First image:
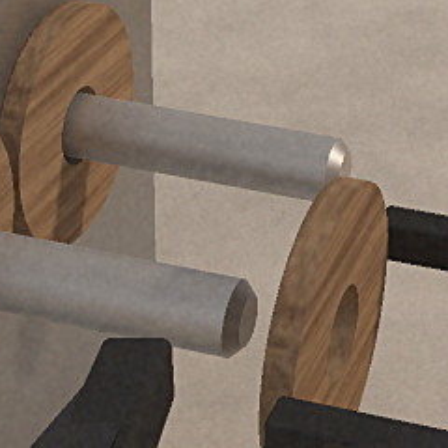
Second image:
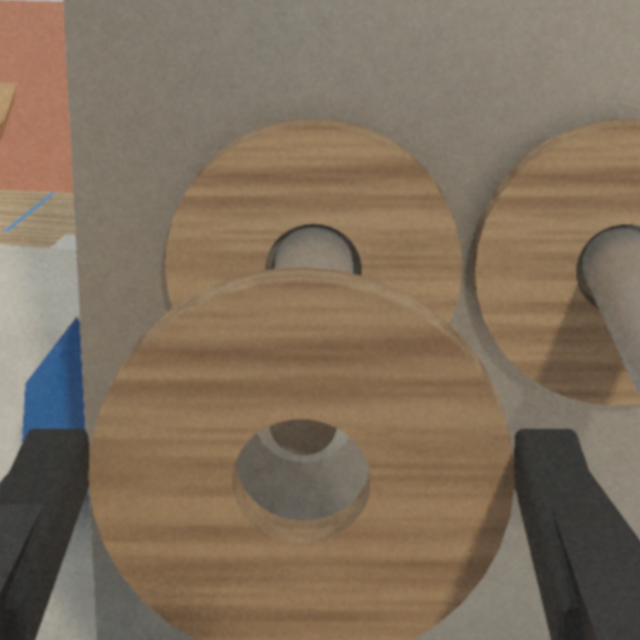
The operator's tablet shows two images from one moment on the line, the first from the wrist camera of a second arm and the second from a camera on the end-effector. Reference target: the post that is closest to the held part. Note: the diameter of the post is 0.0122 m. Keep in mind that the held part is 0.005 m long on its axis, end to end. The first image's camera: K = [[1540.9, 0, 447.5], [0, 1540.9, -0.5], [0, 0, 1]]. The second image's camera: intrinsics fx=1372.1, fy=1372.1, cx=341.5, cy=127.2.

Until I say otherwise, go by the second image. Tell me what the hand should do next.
It's lined up and straight, so guide it straight on.

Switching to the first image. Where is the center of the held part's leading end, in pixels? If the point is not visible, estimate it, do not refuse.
(313, 328)

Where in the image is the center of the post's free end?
(248, 320)

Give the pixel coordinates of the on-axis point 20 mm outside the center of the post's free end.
(374, 346)

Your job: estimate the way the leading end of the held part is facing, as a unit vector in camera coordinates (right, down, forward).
[-0.97, -0.15, 0.21]

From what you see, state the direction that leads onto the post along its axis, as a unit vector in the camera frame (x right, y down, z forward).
[-0.97, -0.15, 0.20]

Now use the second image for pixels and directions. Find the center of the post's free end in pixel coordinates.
(303, 424)

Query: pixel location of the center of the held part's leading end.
(303, 460)

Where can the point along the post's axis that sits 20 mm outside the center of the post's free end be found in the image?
(297, 513)

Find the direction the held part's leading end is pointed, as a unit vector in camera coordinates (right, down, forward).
[0.01, -0.25, 0.97]

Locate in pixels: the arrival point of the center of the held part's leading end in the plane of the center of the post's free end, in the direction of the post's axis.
(305, 418)

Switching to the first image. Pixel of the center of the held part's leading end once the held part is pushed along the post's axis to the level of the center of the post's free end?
(249, 315)
